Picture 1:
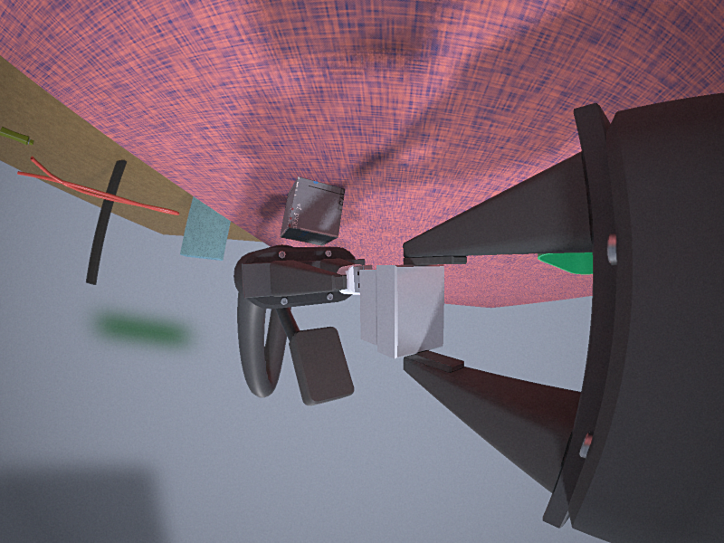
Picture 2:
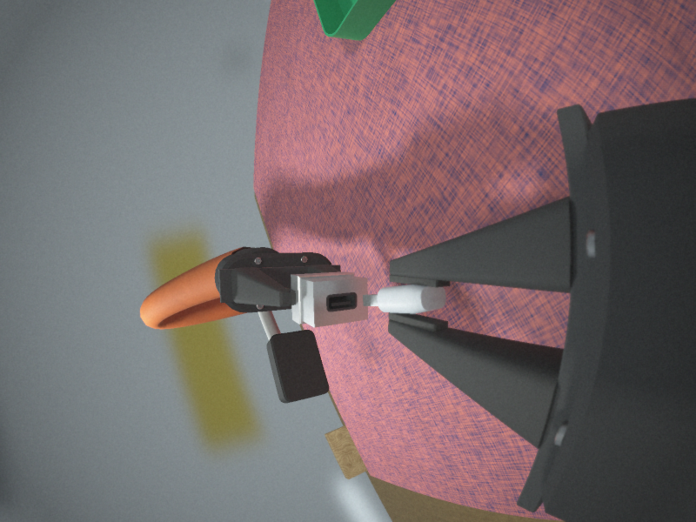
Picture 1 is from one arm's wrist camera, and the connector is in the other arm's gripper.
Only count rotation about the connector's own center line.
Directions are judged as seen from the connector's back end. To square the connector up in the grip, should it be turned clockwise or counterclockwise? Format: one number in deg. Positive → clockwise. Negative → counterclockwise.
0.3
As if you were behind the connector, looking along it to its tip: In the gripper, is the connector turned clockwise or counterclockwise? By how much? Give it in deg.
0.3° counterclockwise
